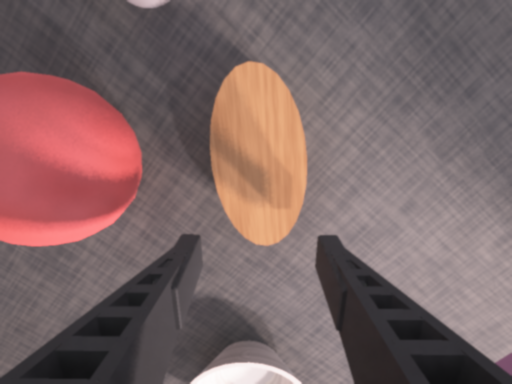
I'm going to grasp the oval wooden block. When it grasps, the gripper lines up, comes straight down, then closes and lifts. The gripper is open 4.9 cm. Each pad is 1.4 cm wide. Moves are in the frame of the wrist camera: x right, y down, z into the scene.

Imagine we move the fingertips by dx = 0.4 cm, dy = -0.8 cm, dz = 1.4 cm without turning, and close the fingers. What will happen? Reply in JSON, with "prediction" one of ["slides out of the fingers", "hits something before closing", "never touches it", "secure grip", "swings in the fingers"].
{"prediction": "never touches it"}

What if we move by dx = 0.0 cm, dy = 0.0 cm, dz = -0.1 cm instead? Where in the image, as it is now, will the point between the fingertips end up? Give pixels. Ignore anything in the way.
(259, 252)
